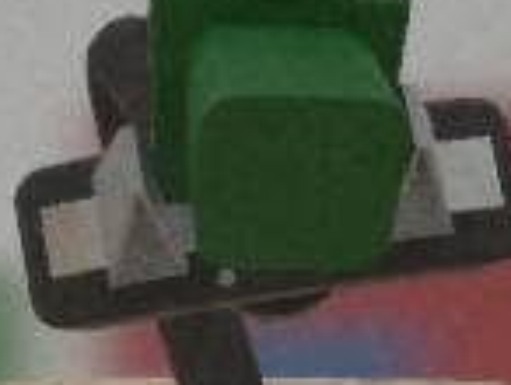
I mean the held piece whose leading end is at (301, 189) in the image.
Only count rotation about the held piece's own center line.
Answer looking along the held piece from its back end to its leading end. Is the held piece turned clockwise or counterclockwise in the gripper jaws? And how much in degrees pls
12° counterclockwise
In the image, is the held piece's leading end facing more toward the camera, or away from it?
Toward
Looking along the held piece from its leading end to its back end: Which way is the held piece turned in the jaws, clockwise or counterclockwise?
Clockwise
